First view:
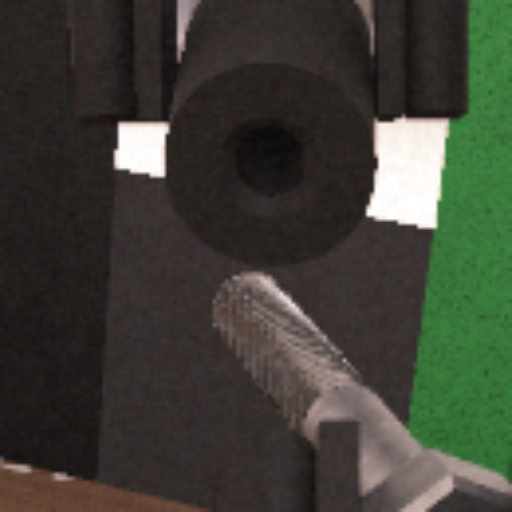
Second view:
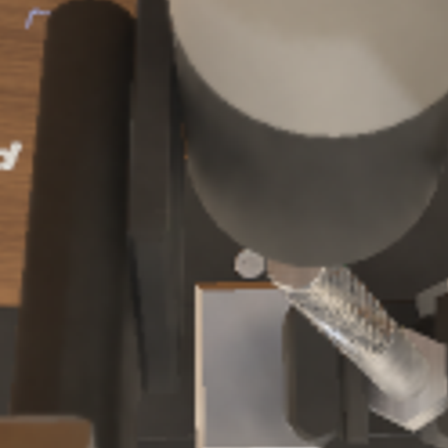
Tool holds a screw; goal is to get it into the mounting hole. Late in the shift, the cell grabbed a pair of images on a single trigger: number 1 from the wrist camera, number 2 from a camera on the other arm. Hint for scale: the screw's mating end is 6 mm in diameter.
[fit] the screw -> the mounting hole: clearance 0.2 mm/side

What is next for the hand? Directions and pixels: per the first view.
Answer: Tilt the screw's tail end 19 deg to the left and 7 deg away from the viewer, pivoting on its tip. Shift the screw 0.8 mm to the right and 0.7 mm away from the viewer. Then guide it straight in.
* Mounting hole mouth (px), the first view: [270, 168]
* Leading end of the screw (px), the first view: [248, 308]
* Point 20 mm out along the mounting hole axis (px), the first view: [262, 271]
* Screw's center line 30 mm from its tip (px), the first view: [388, 479]
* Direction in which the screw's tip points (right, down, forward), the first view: [-0.34, -0.51, 0.79]
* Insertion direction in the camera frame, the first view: [-0.01, -0.62, 0.79]
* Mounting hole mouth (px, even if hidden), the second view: [314, 144]
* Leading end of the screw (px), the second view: [296, 259]
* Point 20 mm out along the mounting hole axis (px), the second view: [307, 225]
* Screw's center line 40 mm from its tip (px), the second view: [411, 382]
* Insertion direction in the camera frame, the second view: [0.00, -0.32, -0.95]
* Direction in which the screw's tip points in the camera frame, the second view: [-0.34, -0.37, -0.87]
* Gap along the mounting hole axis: 27.7 mm
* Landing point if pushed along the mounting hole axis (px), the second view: [304, 154]
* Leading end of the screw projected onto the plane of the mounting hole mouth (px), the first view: [261, 160]

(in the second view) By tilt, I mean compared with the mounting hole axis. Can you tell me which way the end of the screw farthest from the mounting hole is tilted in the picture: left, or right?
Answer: Right

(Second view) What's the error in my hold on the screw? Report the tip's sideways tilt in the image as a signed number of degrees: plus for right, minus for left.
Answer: -20°
